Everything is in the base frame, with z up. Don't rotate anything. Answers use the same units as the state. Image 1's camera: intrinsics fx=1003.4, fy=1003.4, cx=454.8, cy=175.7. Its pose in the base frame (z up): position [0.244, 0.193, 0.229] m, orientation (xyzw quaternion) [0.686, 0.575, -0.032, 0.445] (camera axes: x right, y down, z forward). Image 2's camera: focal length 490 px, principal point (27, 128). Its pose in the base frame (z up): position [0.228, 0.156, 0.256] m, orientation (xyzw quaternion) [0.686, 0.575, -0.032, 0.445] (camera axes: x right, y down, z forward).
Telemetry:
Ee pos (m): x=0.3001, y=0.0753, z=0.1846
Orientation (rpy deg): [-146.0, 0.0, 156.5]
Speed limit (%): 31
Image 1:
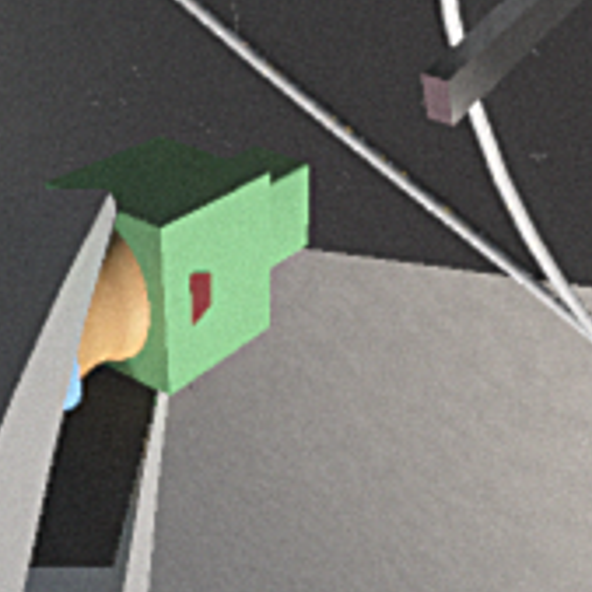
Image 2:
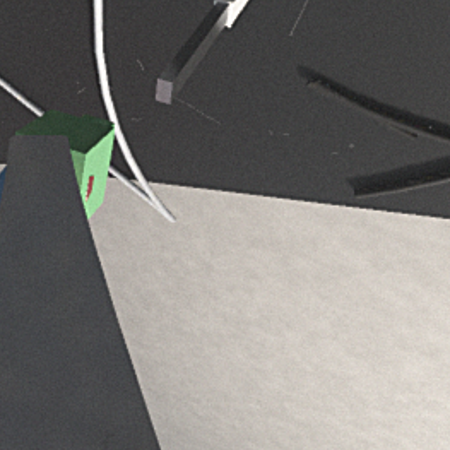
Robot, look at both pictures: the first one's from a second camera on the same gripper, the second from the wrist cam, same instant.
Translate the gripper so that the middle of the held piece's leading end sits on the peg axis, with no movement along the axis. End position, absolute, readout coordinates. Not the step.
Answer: x=0.3000, y=0.0864, z=0.1846
